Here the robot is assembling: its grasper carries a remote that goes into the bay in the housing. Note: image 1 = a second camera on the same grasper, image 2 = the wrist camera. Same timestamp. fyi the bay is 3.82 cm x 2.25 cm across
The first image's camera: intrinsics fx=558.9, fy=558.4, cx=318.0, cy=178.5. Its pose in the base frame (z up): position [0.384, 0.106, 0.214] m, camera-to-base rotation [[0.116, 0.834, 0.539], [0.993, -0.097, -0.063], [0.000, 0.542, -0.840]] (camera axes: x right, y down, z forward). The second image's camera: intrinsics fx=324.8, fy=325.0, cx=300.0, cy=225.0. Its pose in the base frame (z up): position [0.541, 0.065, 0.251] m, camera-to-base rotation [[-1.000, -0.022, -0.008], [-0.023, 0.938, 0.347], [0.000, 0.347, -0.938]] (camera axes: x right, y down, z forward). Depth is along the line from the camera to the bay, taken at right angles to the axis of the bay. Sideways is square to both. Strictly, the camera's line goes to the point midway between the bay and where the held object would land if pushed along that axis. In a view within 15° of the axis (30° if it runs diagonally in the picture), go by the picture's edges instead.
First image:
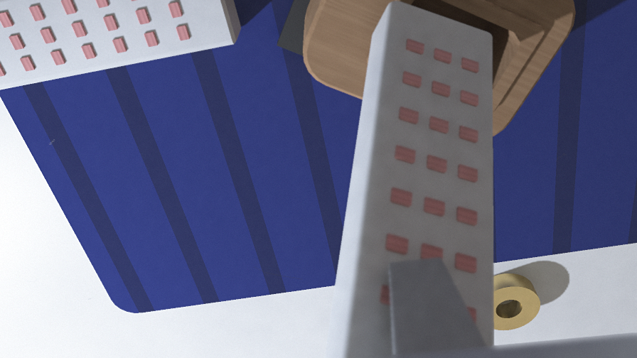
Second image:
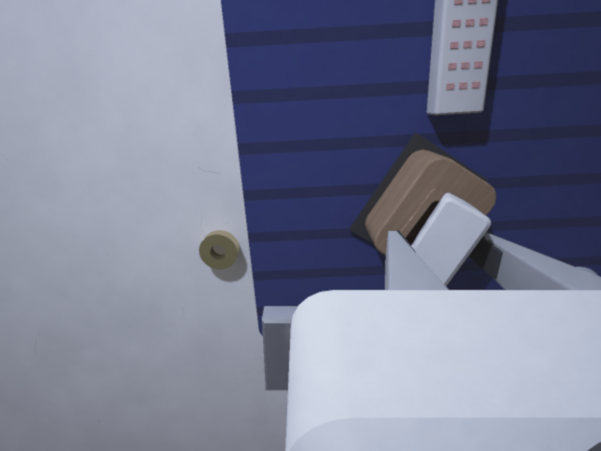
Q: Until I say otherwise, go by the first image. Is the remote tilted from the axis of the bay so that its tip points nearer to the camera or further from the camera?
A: Nearer

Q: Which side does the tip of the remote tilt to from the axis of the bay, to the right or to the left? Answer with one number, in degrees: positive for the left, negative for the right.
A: -22

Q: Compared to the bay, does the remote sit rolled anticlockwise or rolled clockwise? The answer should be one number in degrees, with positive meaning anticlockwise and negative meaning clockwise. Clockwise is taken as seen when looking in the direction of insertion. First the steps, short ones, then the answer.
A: Across its tip, its midline runs from (384, 18) to (476, 50)
Matched to the bay, that would run from (385, 15) to (474, 52)
So it's rolled about 4° anticlockwise
Answer: 4

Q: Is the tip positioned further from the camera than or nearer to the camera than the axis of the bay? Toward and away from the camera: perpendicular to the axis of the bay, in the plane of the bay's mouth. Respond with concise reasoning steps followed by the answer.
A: The first image: tip at (431, 34), bay at (454, 47)
The second image: tip at (444, 219), bay at (430, 229)
Let g be the gap along the axis, d the offset away from the first image's camera, and s the offset to the right in the first image
s ≈ -4.3 mm
In the first image it looks -7.1 mm out along the axis: 0.4 g + 0.92 d + 0.03 s = -7.1
In the second image it looks 1.6 mm out along the axis: 0.5 g - 0.33 d + 0.8 s = 1.6
Solving: g = 3.9 mm, d = -9.3 mm
Answer: Nearer

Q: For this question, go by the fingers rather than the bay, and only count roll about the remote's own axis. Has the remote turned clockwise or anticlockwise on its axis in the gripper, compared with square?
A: Clockwise

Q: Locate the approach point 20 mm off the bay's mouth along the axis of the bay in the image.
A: (469, 71)

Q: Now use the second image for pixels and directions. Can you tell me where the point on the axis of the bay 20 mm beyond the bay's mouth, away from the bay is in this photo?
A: (442, 240)

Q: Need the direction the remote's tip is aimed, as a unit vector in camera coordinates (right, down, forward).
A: [0.41, -0.11, 0.91]

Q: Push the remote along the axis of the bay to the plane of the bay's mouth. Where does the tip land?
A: (442, 218)

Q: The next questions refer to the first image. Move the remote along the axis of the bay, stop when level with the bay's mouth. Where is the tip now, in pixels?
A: (429, 30)
